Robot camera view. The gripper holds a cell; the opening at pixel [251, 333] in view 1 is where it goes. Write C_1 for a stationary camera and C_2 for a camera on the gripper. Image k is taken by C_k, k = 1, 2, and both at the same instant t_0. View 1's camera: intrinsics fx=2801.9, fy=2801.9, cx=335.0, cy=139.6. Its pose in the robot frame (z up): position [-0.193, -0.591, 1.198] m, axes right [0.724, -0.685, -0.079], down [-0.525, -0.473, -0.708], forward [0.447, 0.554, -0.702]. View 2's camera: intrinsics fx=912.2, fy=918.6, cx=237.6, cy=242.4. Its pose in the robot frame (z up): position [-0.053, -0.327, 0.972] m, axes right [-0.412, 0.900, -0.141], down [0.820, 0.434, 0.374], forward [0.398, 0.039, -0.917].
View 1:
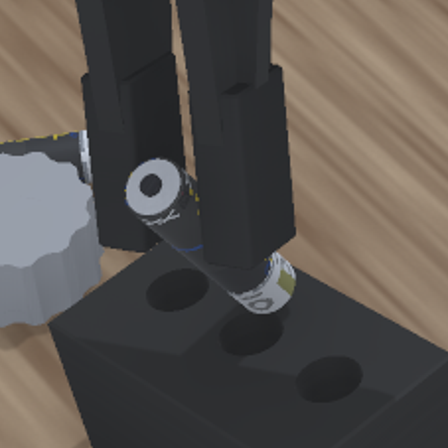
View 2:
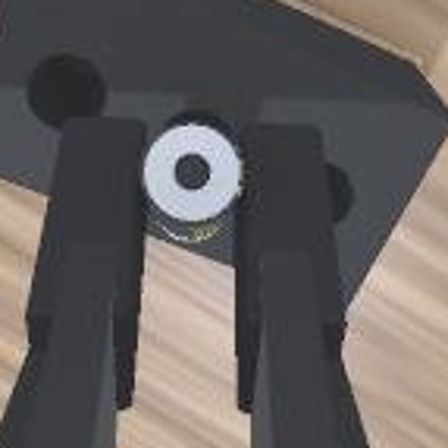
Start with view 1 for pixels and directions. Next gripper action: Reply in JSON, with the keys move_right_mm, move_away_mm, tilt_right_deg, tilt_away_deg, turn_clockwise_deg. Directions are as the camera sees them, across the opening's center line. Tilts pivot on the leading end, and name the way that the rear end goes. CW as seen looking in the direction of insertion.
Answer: {"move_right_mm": -5.1, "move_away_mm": -5.7, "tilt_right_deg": 17, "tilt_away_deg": 23, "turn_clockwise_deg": 0}
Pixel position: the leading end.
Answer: (268,285)
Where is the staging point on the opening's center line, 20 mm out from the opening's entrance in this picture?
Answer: (223,242)
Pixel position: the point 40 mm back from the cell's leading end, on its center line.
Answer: (163,196)
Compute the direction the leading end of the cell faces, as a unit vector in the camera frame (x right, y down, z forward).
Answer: [0.39, 0.40, 0.83]
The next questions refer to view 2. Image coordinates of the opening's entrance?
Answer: (195,146)
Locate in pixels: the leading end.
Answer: (191,206)
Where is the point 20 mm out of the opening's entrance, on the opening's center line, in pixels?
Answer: (194,202)
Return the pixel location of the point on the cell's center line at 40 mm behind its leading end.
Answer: (192,177)
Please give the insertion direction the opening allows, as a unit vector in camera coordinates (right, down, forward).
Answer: [-0.03, -0.45, 0.89]
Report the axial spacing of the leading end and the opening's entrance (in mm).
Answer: 4.2 mm
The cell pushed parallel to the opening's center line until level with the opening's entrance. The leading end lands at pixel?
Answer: (191,194)
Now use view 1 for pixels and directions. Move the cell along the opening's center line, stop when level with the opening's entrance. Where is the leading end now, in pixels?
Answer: (273,304)
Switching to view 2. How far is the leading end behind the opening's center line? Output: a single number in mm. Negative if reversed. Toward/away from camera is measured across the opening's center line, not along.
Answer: 7.6
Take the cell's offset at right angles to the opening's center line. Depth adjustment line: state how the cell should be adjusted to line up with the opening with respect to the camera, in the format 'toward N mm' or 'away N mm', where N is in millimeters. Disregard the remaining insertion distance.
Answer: toward 7.6 mm
